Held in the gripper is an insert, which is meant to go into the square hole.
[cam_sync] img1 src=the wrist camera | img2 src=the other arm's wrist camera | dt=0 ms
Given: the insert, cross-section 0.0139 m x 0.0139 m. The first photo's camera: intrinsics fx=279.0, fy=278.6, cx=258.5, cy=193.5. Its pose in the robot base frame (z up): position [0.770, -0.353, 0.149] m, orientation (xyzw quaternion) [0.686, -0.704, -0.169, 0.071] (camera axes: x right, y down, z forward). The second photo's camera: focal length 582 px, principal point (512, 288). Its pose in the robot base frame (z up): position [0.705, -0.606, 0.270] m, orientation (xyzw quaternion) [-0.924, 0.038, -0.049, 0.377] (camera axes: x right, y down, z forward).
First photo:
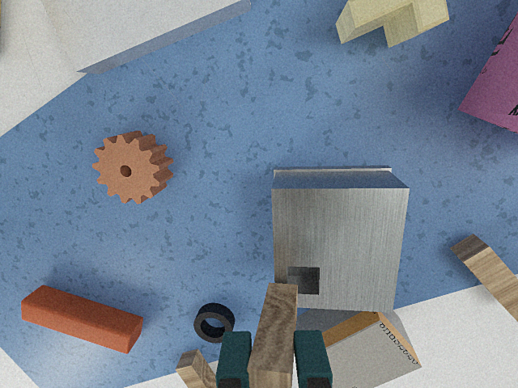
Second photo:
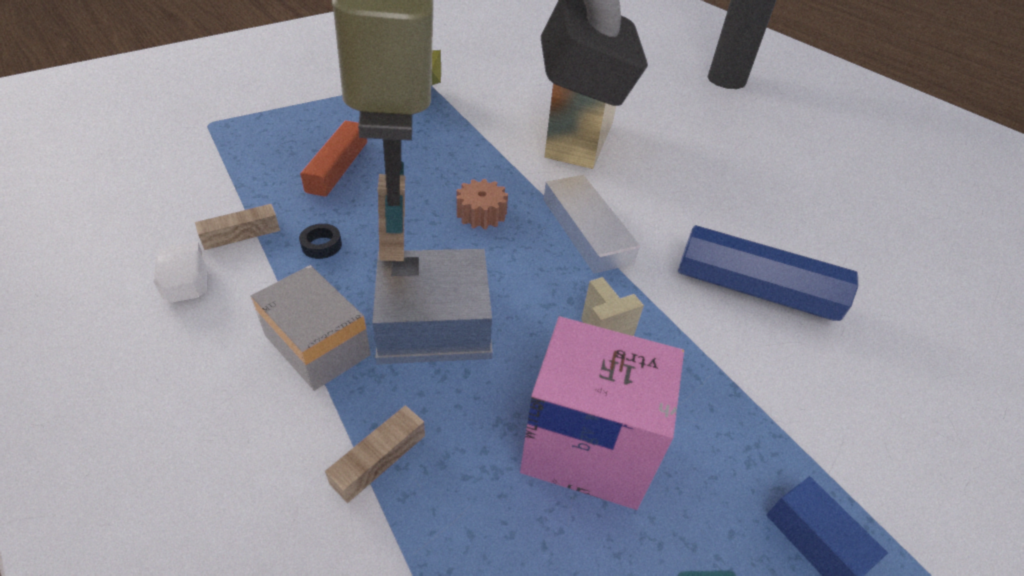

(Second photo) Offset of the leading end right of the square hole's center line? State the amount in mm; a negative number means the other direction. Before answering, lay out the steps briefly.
Leading end at (392, 252), square hole at (405, 266)
Gap along the axis ≈ 2.2 mm
Pushed straight in, it lands at (392, 255)
Its miss has a component of 11.9 px left
Scale that way ≈ 1.73 px/mm
Offset = 11.9 / 1.73 = 6.9 mm
So: -6.9
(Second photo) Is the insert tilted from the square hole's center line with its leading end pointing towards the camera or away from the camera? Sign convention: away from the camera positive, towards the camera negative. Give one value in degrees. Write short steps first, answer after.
Leading end at (392, 252)
10 mm back along its center line: (392, 239)
If it were straight, that would be at (390, 240)
The difference has a component of 0.4 px away from the camera
At about 1.13 px/mm, that's 0.4 / 1.13 = 0.4 mm
Its rear end leans asin(0.4 / 10) = 2° that way, so its leading end points towards the camera
So: -2
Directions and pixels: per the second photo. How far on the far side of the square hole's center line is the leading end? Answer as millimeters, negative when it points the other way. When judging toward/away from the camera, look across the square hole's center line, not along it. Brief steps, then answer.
The second photo: leading end at (392, 252), square hole at (405, 266)
The first photo: leading end at (283, 295), square hole at (302, 280)
Let g be the gap along the axis, d the offset away from the second photo's camera, and s the offset to the right in the second photo
s ≈ -6.9 mm
In the second photo it looks 8.6 mm out along the axis: 0.73 g + 0.68 d + 0.01 s = 8.6
In the first photo it looks -9.8 mm across the axis (right is positive): -1.0 d - 0.07 s = -9.8
Solving: g = 2.3 mm, d = 10.3 mm
So: 10.3
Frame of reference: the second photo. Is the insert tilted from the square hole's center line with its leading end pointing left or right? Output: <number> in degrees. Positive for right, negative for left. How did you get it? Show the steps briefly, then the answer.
Leading end at (392, 252)
10 mm back along its center line: (392, 239)
If it were straight, that would be at (390, 240)
The difference has a component of 1.4 px right
At about 1.76 px/mm, that's 1.4 / 1.76 = 0.8 mm
Its rear end leans asin(0.8 / 10) = 5° that way, so its leading end points left
So: -5
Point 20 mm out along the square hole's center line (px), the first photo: (303, 310)
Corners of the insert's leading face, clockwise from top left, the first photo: (268, 282), (297, 284), (297, 309), (269, 306)
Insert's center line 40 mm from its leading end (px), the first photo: (272, 364)
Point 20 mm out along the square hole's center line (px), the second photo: (402, 240)
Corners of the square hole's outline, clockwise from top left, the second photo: (392, 257), (419, 256), (419, 275), (391, 276)
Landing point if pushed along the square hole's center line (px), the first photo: (283, 293)
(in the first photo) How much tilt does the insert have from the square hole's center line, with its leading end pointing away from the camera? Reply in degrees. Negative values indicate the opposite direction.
4
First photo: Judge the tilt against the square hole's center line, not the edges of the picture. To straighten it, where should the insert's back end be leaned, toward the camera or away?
It should be leaned away from the camera.
